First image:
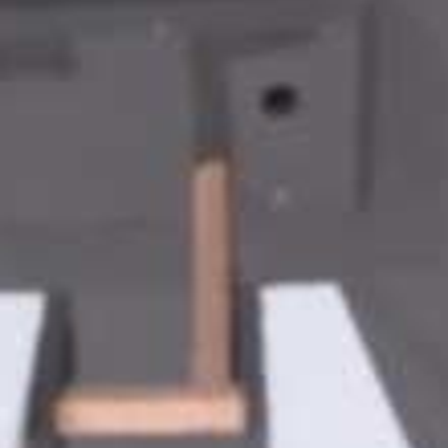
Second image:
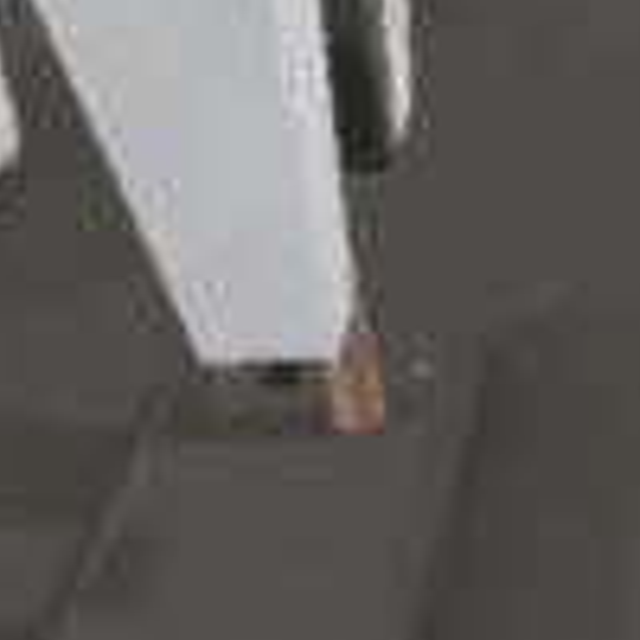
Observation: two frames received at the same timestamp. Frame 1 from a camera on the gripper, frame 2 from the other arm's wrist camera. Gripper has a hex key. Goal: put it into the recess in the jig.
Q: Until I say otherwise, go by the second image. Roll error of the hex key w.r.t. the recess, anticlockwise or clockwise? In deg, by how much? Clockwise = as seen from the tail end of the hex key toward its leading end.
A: Hard to tell from this view: probably between 23 degrees clockwise and 7 degrees anticlockwise. A closer look or another angle would help.

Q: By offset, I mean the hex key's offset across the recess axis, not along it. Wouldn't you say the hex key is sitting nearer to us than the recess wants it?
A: Yes

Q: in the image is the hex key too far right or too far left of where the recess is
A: too far right

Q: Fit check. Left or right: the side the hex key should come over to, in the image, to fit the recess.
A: Left
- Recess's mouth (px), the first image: (280, 101)
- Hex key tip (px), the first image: (215, 174)
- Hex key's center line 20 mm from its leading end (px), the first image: (216, 315)
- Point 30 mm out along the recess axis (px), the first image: (328, 318)
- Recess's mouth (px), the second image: (282, 372)
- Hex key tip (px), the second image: (361, 419)
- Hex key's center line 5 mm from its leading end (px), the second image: (349, 363)
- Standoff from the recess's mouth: 0 mm
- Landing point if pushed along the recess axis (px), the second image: (362, 422)
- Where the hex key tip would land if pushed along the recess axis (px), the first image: (215, 172)

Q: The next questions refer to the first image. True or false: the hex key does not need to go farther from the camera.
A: True

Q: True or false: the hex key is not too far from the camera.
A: False
